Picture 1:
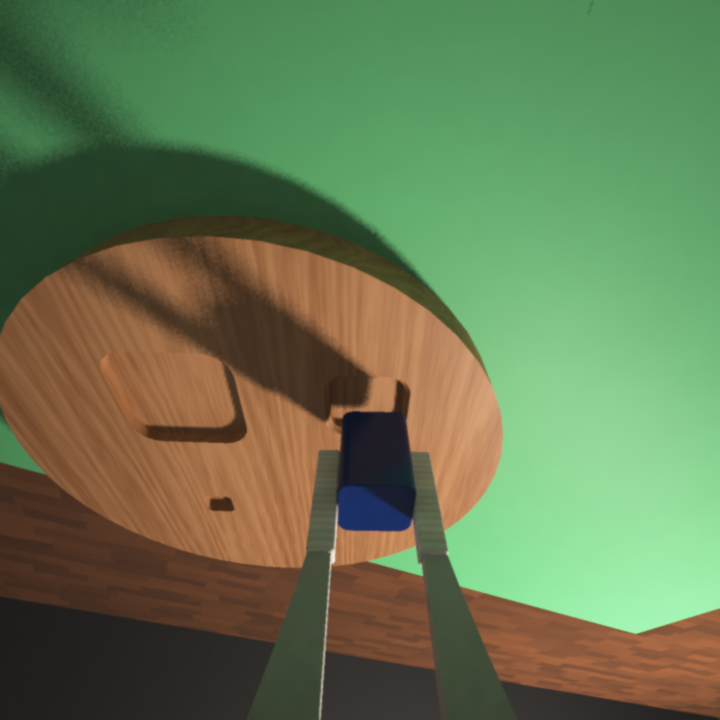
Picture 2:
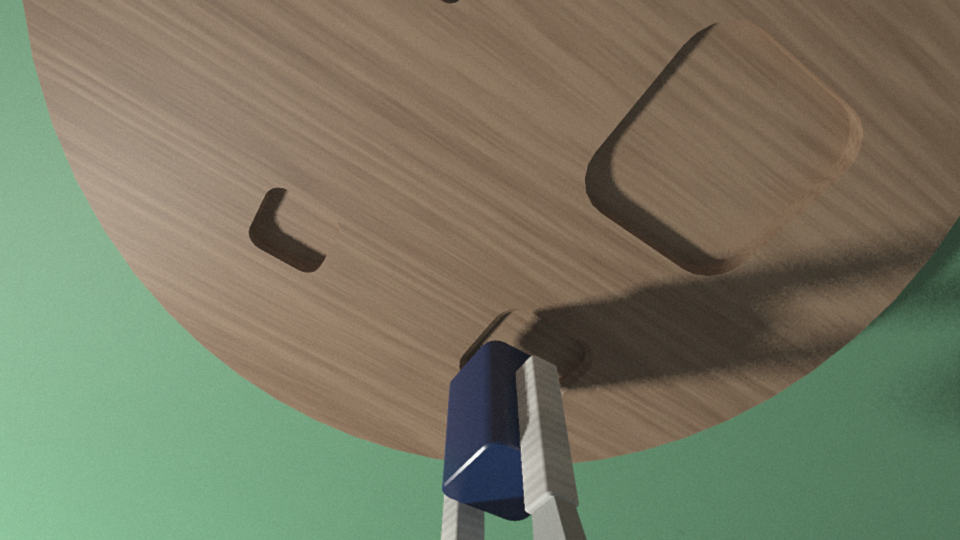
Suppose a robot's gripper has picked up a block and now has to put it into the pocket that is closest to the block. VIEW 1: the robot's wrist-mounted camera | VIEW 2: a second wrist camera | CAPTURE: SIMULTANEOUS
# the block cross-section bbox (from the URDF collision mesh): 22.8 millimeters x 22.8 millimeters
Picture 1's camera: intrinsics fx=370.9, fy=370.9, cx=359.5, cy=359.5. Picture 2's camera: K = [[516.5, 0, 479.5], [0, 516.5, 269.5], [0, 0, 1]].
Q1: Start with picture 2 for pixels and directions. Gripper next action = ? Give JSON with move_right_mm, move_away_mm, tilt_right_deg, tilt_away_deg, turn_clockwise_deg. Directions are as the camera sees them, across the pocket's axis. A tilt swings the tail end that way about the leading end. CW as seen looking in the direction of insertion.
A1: {"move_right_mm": 6.1, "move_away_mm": 1.0, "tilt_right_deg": -3, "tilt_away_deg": -3, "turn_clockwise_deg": 0}
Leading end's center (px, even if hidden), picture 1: x=373, y=434
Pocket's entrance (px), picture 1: x=366, y=408
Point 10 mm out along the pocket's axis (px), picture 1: x=366, y=428
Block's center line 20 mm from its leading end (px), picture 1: x=374, y=479
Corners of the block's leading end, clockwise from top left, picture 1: x=343, y=410, x=405, y=412, x=400, y=455, x=343, y=453
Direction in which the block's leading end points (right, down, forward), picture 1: [0.01, -0.56, 0.83]
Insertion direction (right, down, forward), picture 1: [0.02, -0.62, 0.78]
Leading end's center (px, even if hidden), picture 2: x=502, y=379
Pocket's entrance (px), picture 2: x=525, y=363
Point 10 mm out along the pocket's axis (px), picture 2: x=525, y=388
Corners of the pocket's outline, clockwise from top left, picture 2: x=513, y=306, x=595, y=355, x=535, y=412, x=457, y=370
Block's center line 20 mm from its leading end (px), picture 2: x=505, y=442
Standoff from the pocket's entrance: 7.7 mm
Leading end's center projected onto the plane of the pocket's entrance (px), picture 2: x=503, y=360
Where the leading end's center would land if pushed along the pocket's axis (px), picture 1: x=373, y=418
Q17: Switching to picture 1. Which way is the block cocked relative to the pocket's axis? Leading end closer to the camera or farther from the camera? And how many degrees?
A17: 4° farther
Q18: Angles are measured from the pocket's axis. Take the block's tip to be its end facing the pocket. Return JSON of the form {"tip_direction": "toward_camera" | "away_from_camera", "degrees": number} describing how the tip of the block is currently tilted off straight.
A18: {"tip_direction": "away_from_camera", "degrees": 4}
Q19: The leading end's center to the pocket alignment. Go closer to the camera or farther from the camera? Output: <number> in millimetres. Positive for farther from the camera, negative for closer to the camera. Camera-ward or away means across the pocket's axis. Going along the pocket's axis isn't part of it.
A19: -5.6
